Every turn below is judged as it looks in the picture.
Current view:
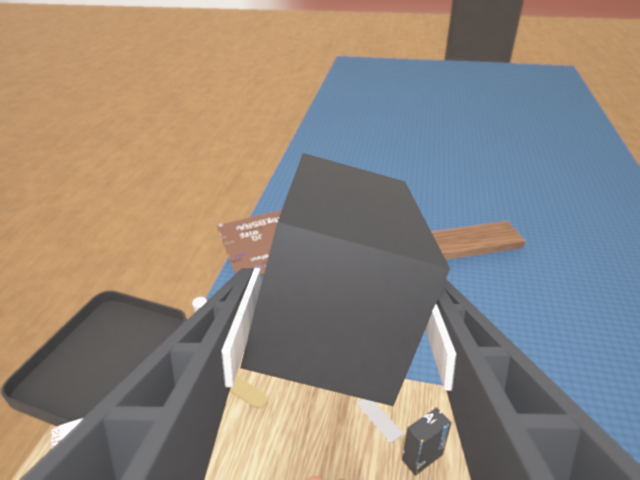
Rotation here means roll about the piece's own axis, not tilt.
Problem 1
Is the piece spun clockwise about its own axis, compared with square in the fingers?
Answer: yes

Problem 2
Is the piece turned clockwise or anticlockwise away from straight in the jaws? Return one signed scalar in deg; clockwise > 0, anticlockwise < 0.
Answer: 16
